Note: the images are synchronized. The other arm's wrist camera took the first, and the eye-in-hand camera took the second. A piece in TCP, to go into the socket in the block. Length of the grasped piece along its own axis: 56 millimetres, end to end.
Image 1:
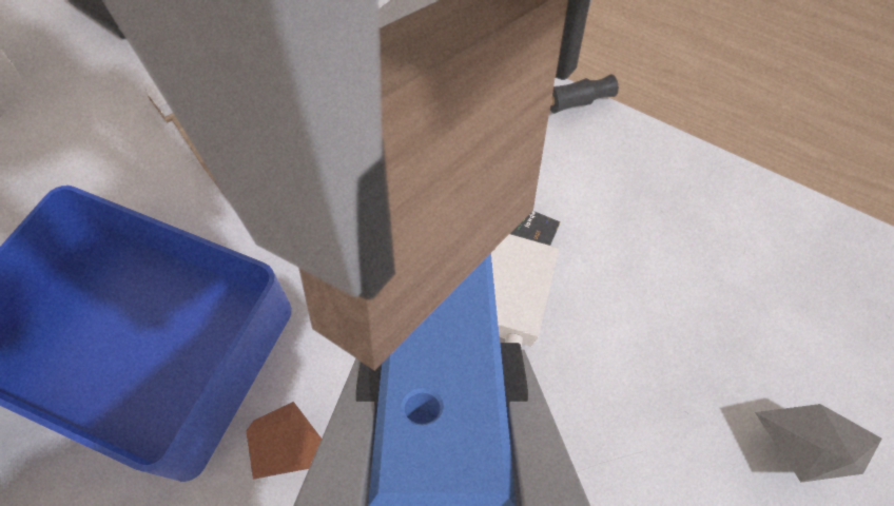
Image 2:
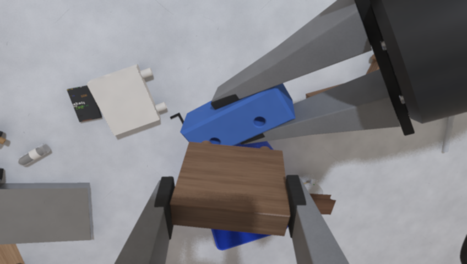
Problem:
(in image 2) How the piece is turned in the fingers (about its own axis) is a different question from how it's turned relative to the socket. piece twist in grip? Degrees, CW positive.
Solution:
+4.3°
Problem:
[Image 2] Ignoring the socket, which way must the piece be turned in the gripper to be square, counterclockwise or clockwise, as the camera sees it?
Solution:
It must be turned counterclockwise in the gripper.
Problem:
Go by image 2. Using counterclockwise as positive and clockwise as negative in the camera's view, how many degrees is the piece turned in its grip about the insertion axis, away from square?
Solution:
-4.3°
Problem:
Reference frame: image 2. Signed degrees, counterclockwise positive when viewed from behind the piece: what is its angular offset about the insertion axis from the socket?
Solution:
-36.2
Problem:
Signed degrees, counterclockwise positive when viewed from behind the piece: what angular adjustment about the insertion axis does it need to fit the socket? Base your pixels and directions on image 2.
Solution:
+36.2
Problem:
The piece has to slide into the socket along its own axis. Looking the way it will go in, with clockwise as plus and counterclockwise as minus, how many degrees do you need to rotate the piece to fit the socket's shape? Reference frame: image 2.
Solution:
-36.2°
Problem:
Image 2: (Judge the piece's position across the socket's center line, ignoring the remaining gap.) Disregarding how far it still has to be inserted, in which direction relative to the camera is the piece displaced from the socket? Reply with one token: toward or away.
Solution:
toward
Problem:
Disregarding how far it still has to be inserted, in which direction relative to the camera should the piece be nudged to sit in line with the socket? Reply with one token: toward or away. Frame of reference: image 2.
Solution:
away
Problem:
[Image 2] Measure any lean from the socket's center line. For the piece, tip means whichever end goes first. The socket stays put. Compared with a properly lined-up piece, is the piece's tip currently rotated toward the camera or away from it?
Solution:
The tip is rotated 1.8° away from the camera.
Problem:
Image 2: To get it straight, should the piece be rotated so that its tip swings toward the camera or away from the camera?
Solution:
Toward the camera
